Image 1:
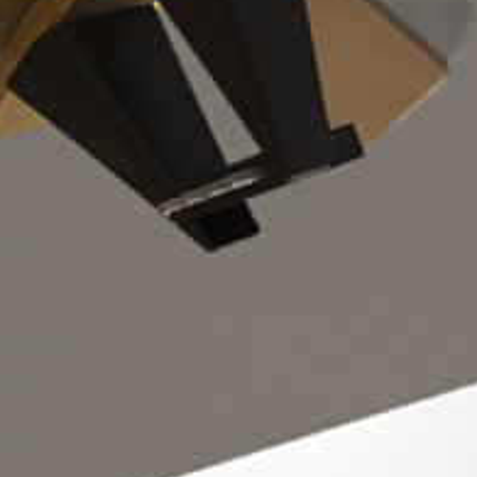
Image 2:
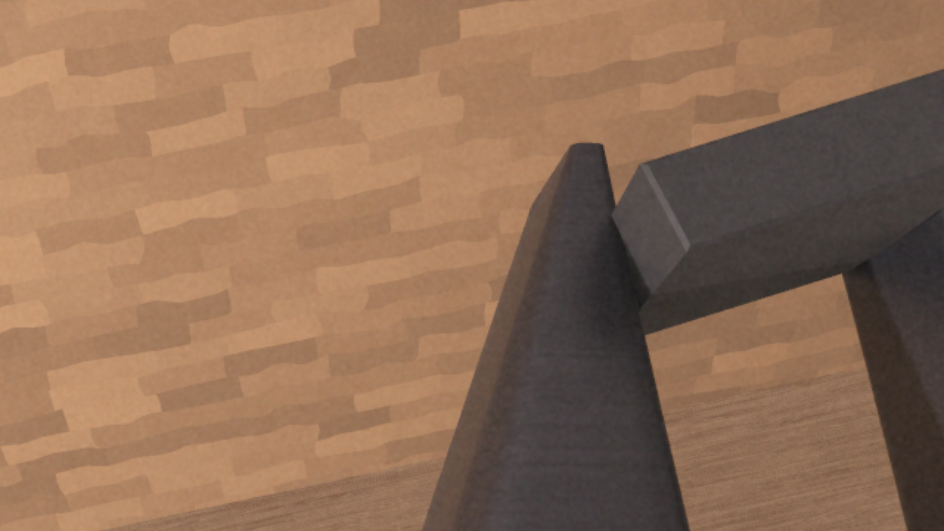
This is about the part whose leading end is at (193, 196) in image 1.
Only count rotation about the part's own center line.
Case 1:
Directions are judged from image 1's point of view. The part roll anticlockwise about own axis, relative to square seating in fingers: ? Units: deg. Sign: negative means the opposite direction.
-17

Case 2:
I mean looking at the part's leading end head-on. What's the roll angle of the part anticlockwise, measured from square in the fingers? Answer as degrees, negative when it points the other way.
-17
